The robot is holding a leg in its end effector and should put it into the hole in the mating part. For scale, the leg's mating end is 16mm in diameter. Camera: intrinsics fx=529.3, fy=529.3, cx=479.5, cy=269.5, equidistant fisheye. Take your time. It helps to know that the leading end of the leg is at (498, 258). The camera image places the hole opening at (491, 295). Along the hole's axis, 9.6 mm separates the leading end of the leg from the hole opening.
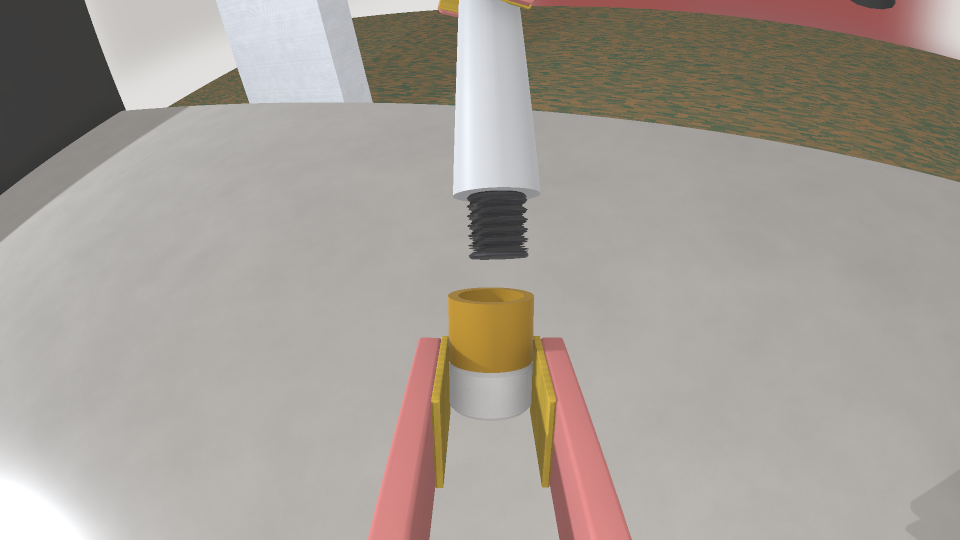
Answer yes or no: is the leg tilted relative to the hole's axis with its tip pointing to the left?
No
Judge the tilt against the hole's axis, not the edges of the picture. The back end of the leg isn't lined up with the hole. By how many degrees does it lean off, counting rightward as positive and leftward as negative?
-2°
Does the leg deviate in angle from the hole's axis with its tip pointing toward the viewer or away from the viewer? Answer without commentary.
Toward
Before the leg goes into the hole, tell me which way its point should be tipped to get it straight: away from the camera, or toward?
Away
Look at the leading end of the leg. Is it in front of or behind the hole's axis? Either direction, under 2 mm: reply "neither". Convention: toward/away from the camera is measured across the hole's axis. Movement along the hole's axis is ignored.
neither
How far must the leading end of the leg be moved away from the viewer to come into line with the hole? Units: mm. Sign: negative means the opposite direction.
-1
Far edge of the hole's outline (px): (491, 289)
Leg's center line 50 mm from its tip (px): (492, 75)
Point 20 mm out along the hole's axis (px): (491, 217)
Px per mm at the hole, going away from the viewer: 0.8
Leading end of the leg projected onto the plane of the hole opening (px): (498, 294)
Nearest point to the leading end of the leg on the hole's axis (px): (491, 258)
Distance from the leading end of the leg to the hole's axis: 2 mm
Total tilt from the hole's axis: 11°
